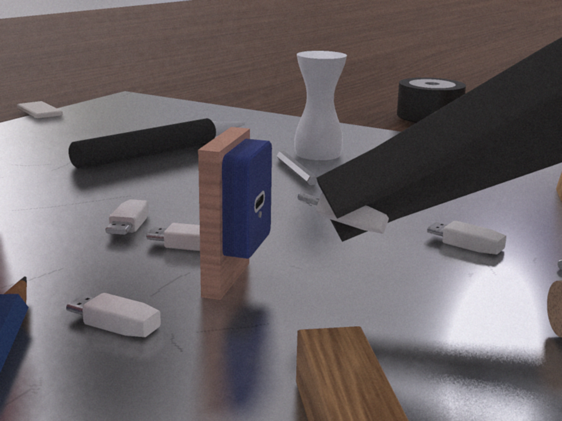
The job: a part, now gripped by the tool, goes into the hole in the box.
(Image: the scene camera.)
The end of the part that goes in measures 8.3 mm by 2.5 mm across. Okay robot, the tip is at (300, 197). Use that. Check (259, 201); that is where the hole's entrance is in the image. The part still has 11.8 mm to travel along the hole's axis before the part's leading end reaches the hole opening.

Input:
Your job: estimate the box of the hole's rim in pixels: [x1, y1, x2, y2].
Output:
[255, 194, 263, 209]

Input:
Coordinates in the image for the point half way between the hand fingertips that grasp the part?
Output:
(329, 210)

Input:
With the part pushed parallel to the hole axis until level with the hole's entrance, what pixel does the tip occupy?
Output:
(264, 193)

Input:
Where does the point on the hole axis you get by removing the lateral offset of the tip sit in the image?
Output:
(296, 205)

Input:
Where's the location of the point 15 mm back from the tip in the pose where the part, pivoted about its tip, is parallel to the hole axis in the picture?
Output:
(348, 202)

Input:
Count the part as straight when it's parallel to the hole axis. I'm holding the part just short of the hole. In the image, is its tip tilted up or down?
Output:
Up

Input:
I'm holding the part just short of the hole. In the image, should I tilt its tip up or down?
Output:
Down

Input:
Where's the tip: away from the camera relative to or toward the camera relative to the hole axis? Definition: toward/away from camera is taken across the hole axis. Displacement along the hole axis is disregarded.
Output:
away

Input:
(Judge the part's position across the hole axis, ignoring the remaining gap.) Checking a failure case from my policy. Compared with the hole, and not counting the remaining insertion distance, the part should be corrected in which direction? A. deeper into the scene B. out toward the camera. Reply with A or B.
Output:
B

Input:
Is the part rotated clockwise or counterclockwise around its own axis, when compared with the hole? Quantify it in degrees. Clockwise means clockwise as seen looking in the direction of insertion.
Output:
29° clockwise

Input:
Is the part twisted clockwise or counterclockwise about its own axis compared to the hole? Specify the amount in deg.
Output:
29° clockwise

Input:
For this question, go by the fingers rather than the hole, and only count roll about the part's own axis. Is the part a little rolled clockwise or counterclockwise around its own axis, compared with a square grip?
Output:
counterclockwise
